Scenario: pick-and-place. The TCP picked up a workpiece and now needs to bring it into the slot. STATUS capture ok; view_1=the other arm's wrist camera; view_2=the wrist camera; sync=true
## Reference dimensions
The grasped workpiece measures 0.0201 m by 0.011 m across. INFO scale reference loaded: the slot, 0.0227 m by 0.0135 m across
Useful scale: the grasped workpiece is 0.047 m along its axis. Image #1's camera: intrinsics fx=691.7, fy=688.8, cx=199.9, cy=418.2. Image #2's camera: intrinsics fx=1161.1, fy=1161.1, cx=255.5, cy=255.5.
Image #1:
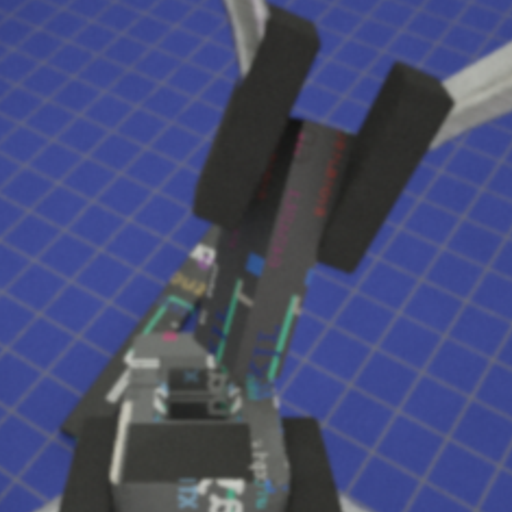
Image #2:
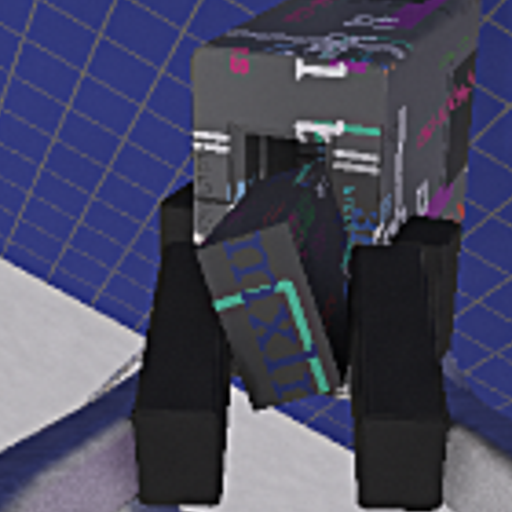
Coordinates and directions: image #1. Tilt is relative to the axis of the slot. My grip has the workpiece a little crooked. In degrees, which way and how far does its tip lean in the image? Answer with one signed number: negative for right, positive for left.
14°
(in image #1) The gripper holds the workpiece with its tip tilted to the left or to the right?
The tip is tilted to the left.
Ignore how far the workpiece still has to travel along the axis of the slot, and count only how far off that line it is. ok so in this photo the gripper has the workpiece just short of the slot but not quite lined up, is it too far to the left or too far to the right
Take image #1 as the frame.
too far to the right
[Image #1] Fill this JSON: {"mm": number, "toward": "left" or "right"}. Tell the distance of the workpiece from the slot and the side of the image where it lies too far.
{"mm": 7.6, "toward": "right"}
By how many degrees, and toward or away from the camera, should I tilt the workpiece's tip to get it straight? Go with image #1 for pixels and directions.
12 degrees, away from the camera.
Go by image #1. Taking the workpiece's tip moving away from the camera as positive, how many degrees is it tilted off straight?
-12°
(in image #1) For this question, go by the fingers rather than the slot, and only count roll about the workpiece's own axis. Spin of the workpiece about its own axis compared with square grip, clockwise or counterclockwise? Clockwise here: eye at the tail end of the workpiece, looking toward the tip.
Counterclockwise
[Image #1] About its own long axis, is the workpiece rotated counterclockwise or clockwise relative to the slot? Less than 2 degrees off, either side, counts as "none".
Counterclockwise
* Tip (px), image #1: (234, 358)
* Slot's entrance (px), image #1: (197, 385)
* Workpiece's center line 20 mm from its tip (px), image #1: (260, 264)
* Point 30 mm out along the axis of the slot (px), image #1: (197, 250)
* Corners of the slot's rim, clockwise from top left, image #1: (168, 360), (227, 360), (231, 415), (163, 415)
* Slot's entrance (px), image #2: (279, 209)
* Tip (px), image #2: (309, 233)
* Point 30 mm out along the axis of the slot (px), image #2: (199, 286)
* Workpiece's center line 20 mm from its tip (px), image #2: (295, 263)
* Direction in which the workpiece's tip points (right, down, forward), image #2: [0.14, -0.22, 0.96]
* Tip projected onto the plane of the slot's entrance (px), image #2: (324, 217)
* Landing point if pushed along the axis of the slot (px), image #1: (233, 386)
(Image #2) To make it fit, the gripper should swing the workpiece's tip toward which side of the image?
Right
